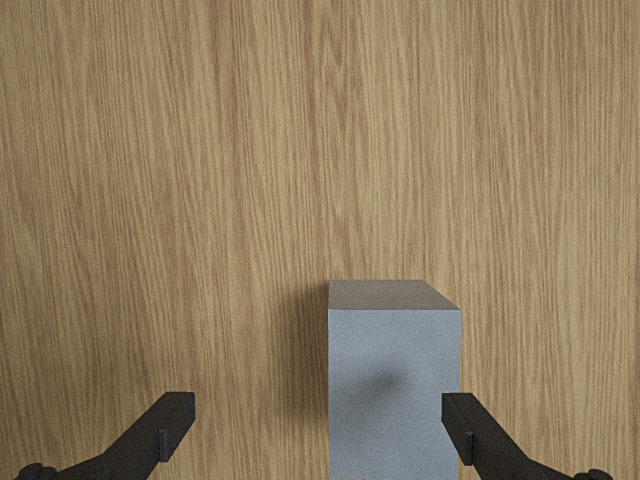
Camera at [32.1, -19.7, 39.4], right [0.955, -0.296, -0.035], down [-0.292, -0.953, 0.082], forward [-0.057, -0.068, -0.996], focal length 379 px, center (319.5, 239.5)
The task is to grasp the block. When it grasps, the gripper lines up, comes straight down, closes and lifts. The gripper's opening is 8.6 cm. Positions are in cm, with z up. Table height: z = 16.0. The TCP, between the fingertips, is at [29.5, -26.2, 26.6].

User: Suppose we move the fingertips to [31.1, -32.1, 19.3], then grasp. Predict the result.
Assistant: It's held firmly, and lifts cleanly.
